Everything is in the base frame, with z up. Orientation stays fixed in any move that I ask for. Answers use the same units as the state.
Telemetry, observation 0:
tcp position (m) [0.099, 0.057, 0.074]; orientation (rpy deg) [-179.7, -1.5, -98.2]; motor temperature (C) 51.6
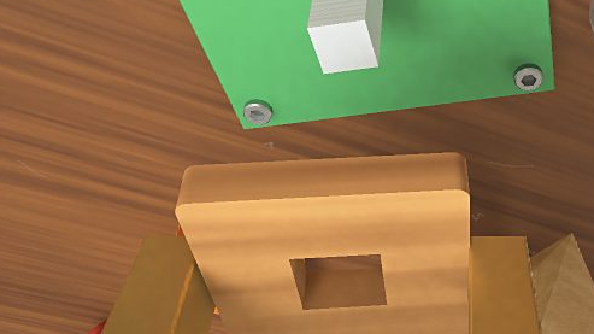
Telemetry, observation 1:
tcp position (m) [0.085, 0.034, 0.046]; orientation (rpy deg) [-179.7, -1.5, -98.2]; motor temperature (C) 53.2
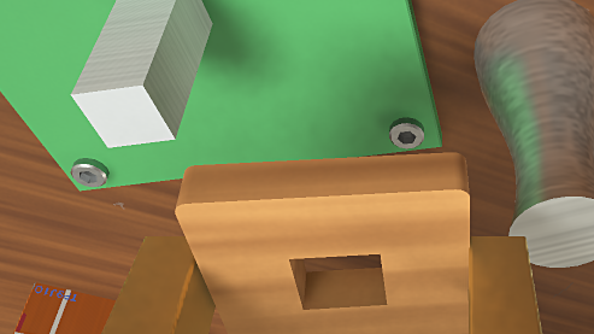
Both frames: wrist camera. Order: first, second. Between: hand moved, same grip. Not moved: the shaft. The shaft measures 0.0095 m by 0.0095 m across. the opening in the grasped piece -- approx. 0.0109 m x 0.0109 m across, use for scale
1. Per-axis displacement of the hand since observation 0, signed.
[-0.014, -0.023, -0.028]
